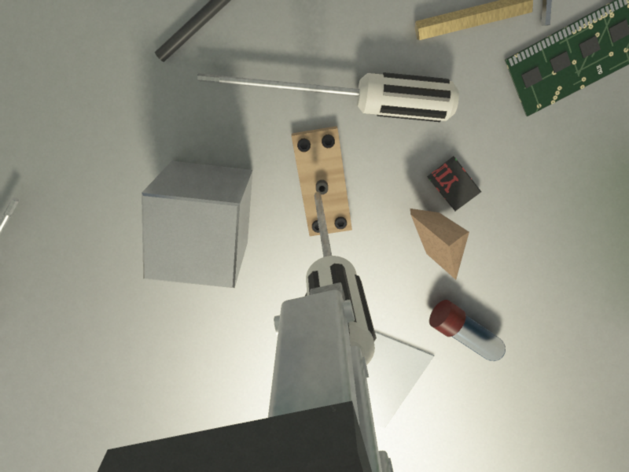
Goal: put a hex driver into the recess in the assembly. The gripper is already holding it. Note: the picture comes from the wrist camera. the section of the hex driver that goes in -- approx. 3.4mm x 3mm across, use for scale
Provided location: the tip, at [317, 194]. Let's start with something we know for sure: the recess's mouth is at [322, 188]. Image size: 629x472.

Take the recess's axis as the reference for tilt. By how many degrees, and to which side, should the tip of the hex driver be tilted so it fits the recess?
3° to the right

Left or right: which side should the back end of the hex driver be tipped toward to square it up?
Left

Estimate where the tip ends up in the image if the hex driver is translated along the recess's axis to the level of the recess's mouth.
[317, 189]

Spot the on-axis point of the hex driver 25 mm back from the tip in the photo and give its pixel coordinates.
[321, 215]

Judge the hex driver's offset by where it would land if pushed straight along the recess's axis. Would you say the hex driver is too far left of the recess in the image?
Yes

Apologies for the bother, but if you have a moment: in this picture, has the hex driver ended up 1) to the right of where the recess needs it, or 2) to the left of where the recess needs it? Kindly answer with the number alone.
2

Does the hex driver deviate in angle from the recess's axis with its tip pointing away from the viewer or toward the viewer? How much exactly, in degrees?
3° toward

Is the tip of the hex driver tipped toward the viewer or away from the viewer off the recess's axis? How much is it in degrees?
3° toward

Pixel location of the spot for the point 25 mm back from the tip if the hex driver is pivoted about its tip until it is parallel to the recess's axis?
[317, 213]

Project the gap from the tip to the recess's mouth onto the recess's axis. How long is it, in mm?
7.1 mm

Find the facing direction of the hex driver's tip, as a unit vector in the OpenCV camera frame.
[-0.06, -0.45, 0.89]

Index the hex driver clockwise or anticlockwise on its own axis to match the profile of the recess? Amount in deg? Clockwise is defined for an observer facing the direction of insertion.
Hard to tell from this view: probably between 11° clockwise and 26° anticlockwise. A closer look or another angle would help.

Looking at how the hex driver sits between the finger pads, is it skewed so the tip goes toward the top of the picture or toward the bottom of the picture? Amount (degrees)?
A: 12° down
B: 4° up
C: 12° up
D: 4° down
B

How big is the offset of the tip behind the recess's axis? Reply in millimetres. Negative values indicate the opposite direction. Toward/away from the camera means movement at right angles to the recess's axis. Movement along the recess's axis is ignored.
0.5

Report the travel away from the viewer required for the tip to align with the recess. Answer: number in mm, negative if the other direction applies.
-0.5
